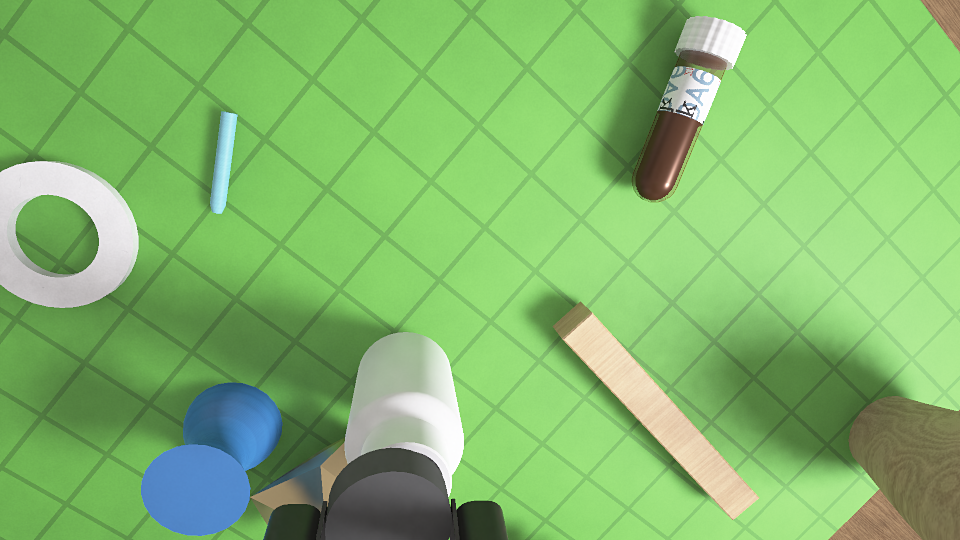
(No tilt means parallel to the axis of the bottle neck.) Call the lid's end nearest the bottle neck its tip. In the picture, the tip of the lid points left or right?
left
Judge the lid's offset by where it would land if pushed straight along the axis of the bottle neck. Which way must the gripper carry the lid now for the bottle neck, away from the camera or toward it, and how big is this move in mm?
Away from the camera, 2.6 mm.
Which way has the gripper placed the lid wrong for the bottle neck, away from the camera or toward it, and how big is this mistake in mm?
Toward the camera, 2.6 mm.
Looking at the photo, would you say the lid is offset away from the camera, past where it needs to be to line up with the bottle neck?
No
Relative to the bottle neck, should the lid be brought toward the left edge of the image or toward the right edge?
It should be brought toward the right edge.
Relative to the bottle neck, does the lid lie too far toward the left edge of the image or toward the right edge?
It lies too far toward the left edge.
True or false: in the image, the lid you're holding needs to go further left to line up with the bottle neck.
False
